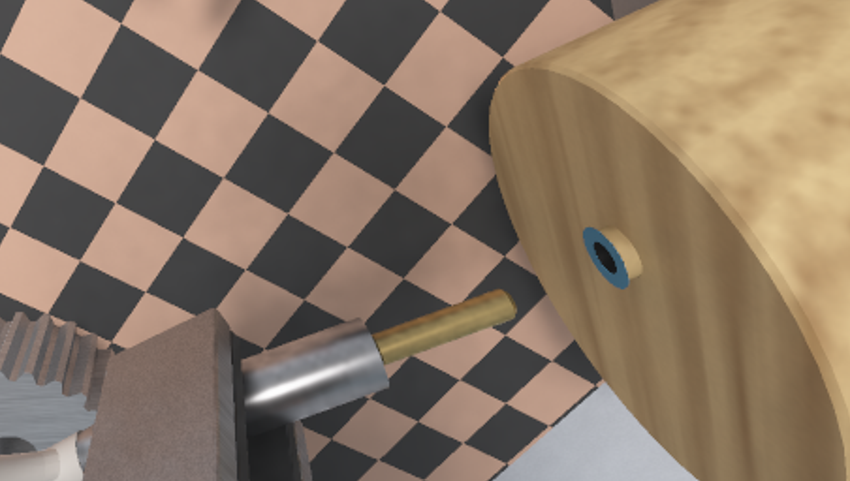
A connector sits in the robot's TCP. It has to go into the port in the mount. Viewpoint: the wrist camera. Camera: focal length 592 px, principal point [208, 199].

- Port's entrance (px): [605, 257]
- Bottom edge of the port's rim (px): [615, 273]
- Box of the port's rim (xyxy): [593, 241, 617, 273]
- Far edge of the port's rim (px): [599, 260]
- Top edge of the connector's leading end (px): [504, 291]
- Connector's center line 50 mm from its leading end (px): [136, 437]
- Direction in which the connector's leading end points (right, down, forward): [0.93, -0.35, -0.04]
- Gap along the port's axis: 12.4 mm
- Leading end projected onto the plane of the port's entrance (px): [609, 262]
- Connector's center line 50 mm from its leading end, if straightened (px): [155, 443]

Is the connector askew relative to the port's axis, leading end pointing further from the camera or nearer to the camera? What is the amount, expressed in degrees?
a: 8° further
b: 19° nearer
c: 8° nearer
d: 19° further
a

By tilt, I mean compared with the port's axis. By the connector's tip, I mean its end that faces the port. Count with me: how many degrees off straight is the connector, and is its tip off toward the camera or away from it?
8 degrees, away from the camera.

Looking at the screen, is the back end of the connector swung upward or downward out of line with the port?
upward

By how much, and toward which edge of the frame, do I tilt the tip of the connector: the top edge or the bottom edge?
2° toward the top edge

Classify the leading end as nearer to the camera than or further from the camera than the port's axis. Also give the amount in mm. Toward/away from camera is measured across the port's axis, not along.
Nearer, 0.5 mm
